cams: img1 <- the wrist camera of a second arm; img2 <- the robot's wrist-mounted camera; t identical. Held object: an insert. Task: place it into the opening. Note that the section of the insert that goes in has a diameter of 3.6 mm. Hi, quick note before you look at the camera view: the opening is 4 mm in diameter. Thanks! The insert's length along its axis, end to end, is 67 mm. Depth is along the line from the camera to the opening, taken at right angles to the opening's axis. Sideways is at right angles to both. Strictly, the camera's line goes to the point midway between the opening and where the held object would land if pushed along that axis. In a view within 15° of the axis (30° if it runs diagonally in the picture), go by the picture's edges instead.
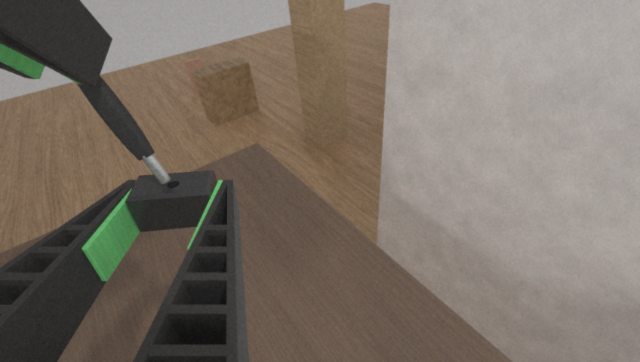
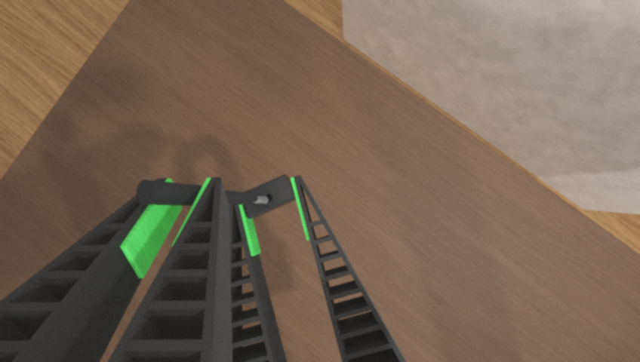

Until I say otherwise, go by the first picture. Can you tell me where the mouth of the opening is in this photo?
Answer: [173, 184]
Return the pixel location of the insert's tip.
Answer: [166, 181]
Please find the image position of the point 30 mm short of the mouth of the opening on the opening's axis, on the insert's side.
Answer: [144, 104]
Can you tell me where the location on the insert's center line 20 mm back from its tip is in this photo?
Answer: [127, 130]
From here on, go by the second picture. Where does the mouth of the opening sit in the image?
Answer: [268, 197]
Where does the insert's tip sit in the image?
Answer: [265, 200]
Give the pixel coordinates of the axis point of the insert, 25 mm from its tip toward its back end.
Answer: [232, 197]
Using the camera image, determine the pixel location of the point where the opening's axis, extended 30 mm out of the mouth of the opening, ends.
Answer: [255, 195]
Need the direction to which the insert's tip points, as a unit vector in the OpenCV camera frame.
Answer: [0.43, 0.09, 0.90]
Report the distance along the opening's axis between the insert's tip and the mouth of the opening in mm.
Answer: 2 mm
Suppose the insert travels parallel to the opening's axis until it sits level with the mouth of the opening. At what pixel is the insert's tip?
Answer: [266, 200]
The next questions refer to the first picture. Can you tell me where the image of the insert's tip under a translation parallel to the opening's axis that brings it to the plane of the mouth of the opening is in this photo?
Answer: [167, 185]
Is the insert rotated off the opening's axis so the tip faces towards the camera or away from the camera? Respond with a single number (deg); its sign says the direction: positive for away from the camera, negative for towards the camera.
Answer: -19
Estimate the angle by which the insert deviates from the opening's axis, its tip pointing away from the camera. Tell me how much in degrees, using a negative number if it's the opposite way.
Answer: -19
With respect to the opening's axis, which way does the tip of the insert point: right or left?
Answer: right
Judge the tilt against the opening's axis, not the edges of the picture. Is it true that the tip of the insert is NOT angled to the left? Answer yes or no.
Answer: yes
